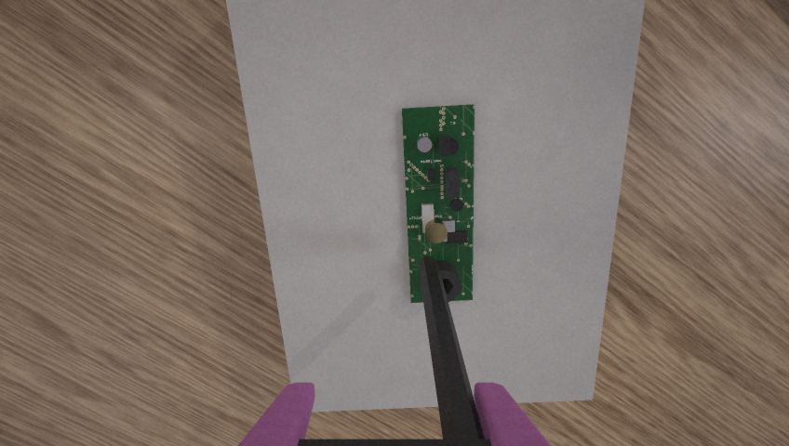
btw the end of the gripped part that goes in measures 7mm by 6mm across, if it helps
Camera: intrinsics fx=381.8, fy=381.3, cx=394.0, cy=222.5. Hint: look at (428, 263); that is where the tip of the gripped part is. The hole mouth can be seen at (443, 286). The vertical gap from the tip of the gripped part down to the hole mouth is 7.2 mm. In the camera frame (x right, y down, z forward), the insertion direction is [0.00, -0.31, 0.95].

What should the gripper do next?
Turn the gripped part 3.1° counterclockwise, as seen from its rear end. Shift the gripped part 3.5 mm right and 13.9 mm to the far side. Then slide it straight in.
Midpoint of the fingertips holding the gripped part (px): (394, 390)
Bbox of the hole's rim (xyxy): [434, 279, 452, 294]
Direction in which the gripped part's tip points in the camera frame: [0.00, -0.31, 0.95]
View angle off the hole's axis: 28.4°
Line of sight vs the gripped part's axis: 24.6°
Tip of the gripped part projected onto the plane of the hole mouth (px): (426, 255)
